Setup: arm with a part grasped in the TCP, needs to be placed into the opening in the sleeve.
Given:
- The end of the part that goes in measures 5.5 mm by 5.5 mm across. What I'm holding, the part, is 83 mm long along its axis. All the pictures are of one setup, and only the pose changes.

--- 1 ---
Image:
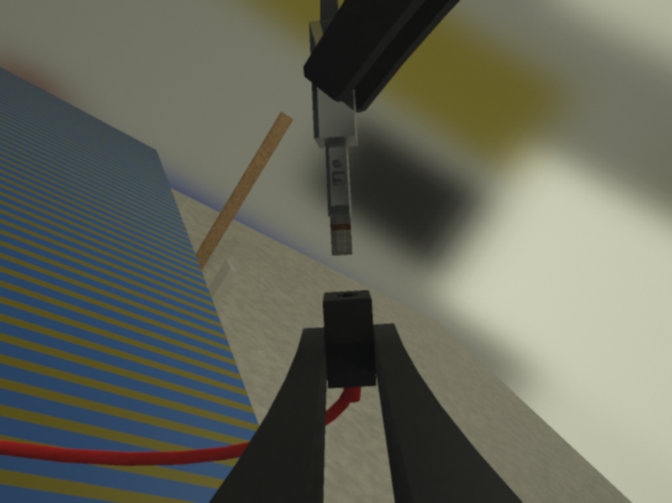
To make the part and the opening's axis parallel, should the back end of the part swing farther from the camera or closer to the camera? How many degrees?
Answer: Closer, 5°
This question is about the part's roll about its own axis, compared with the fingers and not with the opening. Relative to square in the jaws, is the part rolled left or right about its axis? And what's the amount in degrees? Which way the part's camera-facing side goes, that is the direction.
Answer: Right, 12°
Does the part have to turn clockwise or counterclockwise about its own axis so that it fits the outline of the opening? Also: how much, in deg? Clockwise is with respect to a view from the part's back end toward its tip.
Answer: Counterclockwise, 4°
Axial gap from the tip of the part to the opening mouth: 11.2 mm

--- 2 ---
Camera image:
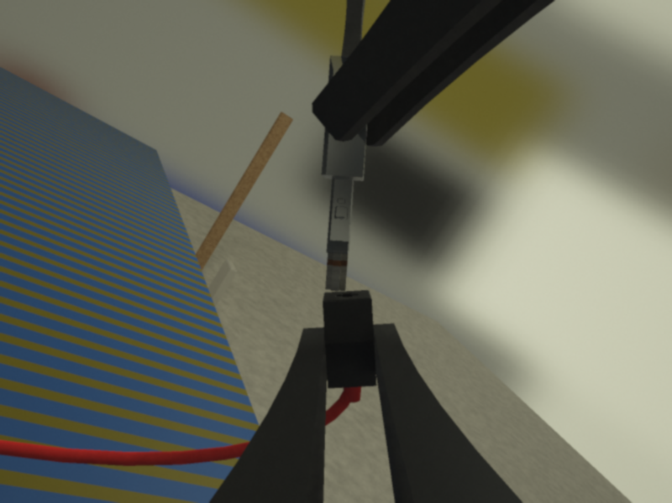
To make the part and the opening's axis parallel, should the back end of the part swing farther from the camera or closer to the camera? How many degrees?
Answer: Closer, 2°
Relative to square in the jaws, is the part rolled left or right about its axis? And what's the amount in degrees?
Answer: Right, 22°
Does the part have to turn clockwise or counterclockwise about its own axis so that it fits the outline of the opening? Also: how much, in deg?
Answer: Counterclockwise, 3°
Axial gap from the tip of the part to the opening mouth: 1.6 mm

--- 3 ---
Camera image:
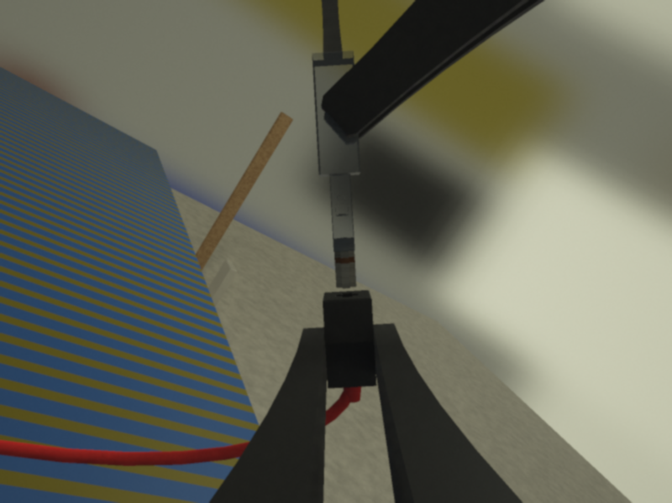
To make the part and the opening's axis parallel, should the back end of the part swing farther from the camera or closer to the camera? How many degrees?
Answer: 0°
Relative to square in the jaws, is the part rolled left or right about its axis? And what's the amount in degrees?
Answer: 0°
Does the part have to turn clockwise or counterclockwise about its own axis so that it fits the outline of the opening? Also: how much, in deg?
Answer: 0°
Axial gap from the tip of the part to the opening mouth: 2.2 mm

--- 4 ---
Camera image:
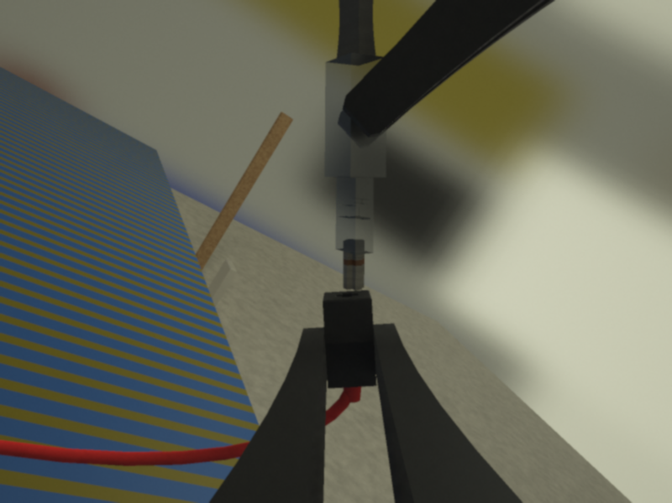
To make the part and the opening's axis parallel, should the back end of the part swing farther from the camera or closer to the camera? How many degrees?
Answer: Farther, 3°
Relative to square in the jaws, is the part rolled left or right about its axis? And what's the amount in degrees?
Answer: Right, 26°
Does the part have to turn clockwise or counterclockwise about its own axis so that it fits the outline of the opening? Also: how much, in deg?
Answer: Clockwise, 29°
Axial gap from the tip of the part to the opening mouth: 1.5 mm
